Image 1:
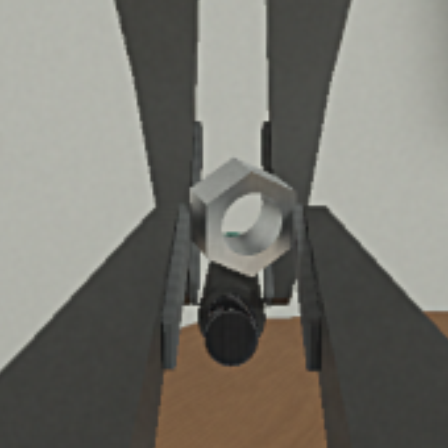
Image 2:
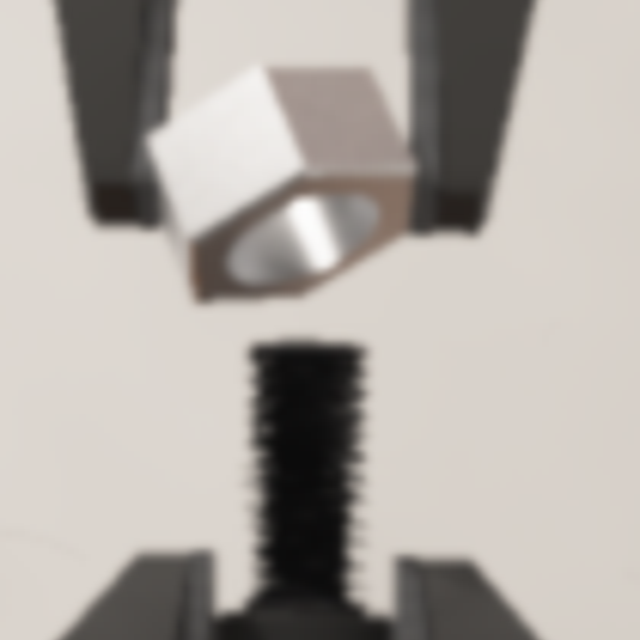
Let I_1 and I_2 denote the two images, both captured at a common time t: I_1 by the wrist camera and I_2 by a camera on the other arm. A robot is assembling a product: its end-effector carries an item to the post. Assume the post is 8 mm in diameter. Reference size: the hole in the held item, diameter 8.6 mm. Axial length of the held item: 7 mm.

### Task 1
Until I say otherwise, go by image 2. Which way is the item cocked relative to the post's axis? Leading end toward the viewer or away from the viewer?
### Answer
toward
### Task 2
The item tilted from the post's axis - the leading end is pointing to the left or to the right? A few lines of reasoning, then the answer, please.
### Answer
Leading end at (303, 240)
10 mm back along its center line: (240, 91)
If it were straight, that would be at (306, 60)
The difference has a component of 66.1 px to the left
At about 18.03 px/mm, that's 66.1 / 18.03 = 3.7 mm
Its rear end leans asin(3.7 / 10) = 22° that way, so its leading end points to the right
So: right
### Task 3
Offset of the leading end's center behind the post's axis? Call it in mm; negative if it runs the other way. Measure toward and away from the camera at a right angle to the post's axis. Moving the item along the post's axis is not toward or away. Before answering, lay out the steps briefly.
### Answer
Leading end at (303, 240), post at (308, 346)
Gap along the axis ≈ 3.5 mm
Pushed straight on, it lands at (302, 304)
Its miss has a component of 41.9 px toward the viewer
Scale that way ≈ 2.27 px/mm
Offset = 41.9 / 2.27 = 18.5 mm
So: -18.5
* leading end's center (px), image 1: (233, 207)
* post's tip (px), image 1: (231, 338)
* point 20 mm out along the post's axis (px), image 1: (230, 373)
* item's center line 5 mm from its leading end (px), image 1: (246, 219)
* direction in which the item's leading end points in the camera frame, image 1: [-0.34, -0.16, 0.93]
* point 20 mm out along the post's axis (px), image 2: (312, 35)
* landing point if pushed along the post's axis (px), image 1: (233, 205)
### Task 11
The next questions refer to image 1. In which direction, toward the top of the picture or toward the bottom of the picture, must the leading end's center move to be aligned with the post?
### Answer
down
